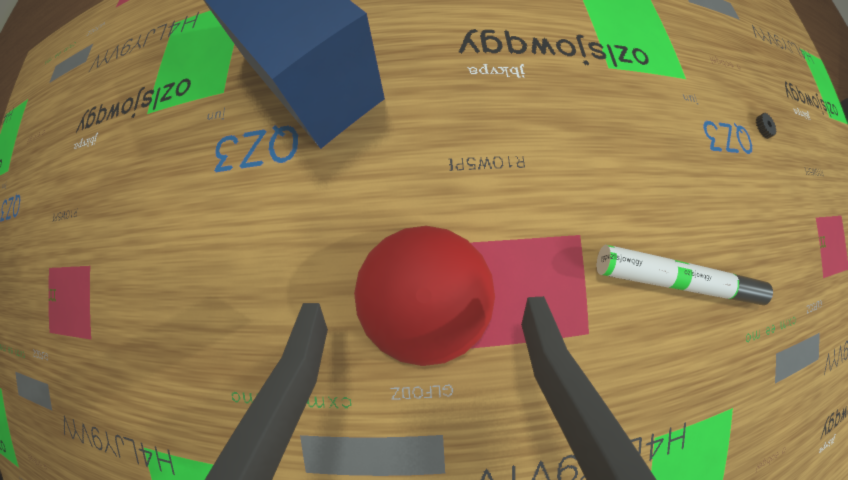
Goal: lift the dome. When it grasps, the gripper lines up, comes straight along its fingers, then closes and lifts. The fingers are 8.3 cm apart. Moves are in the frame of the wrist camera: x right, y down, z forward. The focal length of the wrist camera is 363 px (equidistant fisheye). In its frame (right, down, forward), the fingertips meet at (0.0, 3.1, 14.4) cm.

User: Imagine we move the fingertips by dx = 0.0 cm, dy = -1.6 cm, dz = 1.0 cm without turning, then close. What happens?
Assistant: It slips out of the fingers as they lift.

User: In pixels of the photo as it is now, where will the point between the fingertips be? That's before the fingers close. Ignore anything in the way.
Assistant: (424, 274)

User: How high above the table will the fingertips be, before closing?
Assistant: 2.7 cm

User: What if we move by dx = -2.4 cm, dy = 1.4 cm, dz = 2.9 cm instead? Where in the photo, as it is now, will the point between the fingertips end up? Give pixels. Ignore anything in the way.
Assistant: (375, 331)
